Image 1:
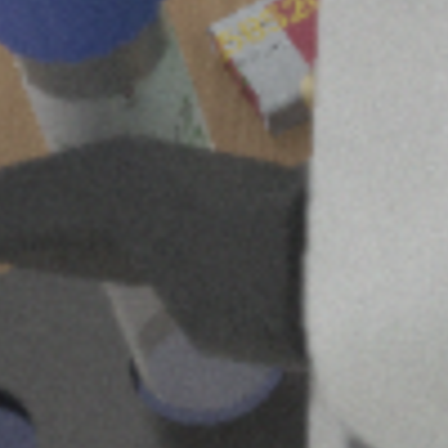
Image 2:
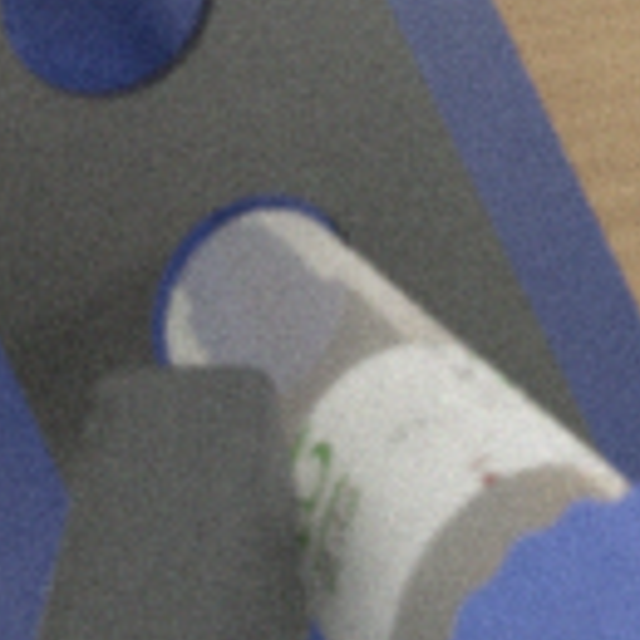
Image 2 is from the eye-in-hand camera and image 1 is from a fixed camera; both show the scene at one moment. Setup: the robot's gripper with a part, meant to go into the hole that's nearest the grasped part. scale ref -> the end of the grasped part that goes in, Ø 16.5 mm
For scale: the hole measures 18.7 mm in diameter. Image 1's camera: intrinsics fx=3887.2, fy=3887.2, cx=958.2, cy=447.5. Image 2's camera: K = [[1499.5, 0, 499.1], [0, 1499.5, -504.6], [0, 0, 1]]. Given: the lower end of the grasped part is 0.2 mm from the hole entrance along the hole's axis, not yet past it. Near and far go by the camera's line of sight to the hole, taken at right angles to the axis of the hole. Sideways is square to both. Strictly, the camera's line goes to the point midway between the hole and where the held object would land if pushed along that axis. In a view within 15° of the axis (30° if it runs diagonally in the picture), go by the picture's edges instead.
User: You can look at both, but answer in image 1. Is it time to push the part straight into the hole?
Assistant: Yes. It's lined up and straight, so push it straight in.
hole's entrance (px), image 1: (208, 356)
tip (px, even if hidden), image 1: (208, 355)
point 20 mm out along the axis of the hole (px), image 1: (174, 263)
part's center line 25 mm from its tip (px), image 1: (165, 237)
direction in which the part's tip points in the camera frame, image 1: [0.03, 0.51, 0.86]
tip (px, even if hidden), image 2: (260, 310)
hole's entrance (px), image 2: (260, 309)
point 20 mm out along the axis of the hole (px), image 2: (319, 380)
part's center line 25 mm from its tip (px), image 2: (337, 403)
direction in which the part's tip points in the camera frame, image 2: [-0.37, 0.22, 0.90]
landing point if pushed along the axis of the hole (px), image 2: (260, 310)
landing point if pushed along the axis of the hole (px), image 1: (209, 356)
